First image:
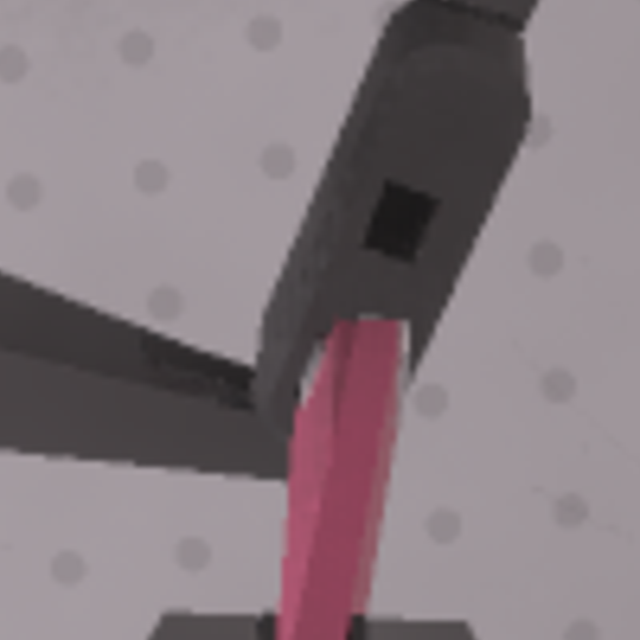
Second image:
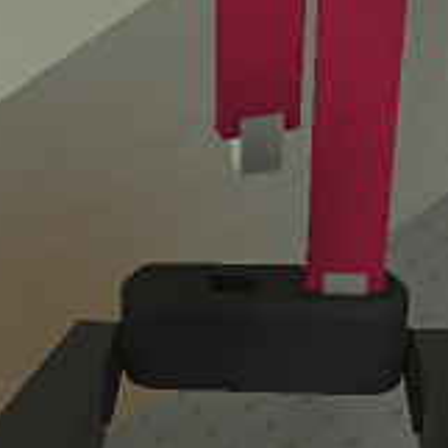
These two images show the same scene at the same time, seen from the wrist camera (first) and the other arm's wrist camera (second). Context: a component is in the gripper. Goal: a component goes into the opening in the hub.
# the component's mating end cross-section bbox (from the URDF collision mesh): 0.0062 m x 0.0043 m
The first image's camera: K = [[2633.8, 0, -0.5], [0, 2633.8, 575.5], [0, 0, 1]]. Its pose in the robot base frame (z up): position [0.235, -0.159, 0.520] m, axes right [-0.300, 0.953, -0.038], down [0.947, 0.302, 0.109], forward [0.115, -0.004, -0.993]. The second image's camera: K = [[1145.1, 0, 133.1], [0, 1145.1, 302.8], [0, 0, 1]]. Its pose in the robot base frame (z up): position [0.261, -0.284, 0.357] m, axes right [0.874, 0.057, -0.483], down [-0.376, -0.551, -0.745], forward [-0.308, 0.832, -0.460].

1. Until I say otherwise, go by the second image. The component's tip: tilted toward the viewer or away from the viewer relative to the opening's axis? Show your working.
If it were straight, the component would be seen about 65° from end-on
It's seen about 61° from end-on
Its back end leans 65 - 61 = 4° toward the viewer, so its tip points away from the viewer
Final answer: away
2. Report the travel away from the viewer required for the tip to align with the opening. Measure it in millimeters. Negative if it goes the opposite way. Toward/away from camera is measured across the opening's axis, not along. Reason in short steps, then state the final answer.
The second image: tip at [256, 166], opening at [232, 282]
The first image: tip at [383, 349], opening at [399, 223]
Let g be the gap along the axis, d the offset away from the second image's camera, and s the offset to the right in the second image
s ≈ 3.3 mm
In the second image it looks 16.9 mm out along the axis: 0.86 g + 0.5 d - 0.01 s = 16.9
In the first image it looks -1.3 mm across the axis (right is positive): 0.94 d - 0.35 s = -1.3
Solving: g = 19.8 mm, d = -0.2 mm
Final answer: 0.2
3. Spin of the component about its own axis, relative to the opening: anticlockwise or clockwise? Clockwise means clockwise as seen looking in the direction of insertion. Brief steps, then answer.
Across its tip, its midline runs from [235, 169] to [276, 163]
Matched to the opening, that would run from [234, 166] to [277, 167]
So it's rolled about 20° anticlockwise
Final answer: anticlockwise
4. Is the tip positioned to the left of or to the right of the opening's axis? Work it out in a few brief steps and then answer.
Tip at [256, 166], opening at [232, 282]
Gap along the axis ≈ 19.6 mm
Pushed straight in, it lands at [254, 283]
Its miss has a component of 21.6 px to the right
Scale that way ≈ 6.52 px/mm
Offset = 21.6 / 6.52 = 3.3 mm
Final answer: right
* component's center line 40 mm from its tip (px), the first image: [339, 584]
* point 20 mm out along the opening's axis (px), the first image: [398, 319]
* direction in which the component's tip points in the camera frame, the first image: [0.20, -0.52, 0.83]
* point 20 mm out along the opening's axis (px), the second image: [233, 163]
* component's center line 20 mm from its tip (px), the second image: [259, 35]
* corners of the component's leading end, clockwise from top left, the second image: [230, 162], [271, 156], [281, 170], [240, 176]
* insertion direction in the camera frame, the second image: [0.04, 0.85, 0.52]
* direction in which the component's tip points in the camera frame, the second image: [0.04, 0.81, 0.58]
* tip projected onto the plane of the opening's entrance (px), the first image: [385, 253]
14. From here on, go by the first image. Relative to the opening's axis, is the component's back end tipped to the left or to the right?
left
